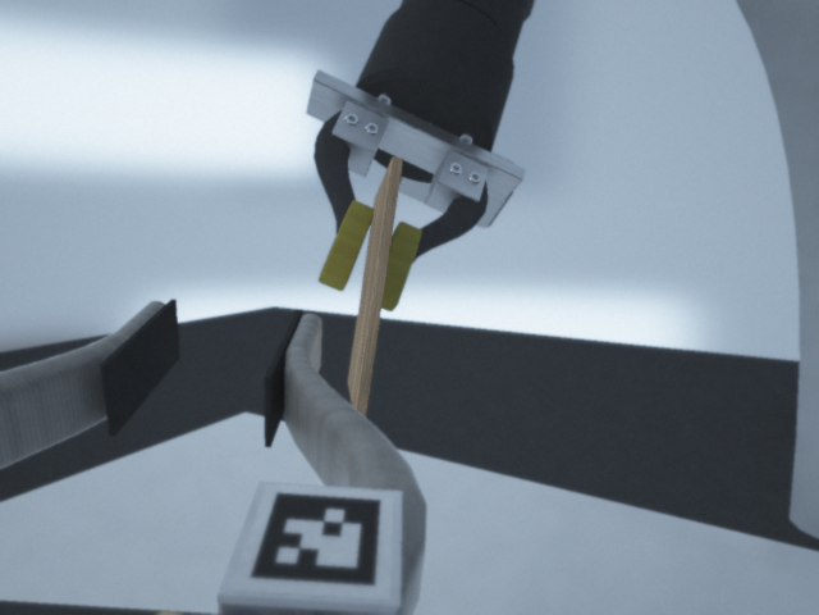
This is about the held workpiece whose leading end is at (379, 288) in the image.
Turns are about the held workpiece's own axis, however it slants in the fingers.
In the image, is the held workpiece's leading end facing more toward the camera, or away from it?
Toward

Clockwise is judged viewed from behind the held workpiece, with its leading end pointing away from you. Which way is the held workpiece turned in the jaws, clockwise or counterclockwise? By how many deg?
14° clockwise

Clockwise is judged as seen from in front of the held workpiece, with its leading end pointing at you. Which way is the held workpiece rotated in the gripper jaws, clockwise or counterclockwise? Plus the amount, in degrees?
14° counterclockwise

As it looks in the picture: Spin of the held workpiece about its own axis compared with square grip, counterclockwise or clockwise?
Counterclockwise
